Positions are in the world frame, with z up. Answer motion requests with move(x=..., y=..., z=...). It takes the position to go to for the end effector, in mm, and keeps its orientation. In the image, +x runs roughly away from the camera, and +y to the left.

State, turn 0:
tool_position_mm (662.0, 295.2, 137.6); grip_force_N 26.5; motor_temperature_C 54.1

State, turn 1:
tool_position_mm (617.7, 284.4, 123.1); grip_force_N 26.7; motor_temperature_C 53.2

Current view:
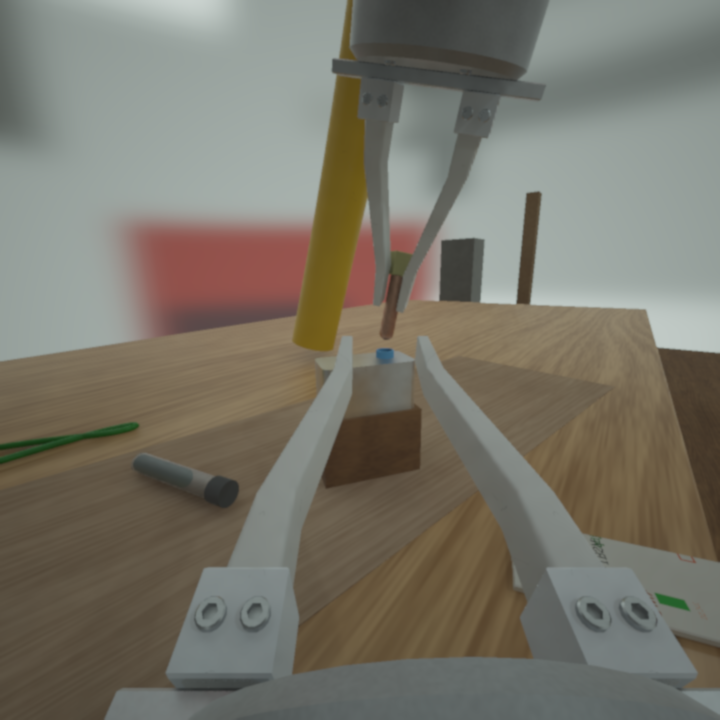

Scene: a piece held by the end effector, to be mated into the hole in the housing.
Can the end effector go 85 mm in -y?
move(x=617.7, y=199.4, z=123.1)
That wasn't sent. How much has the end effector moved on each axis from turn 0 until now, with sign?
(-44.3, -10.8, -14.5)
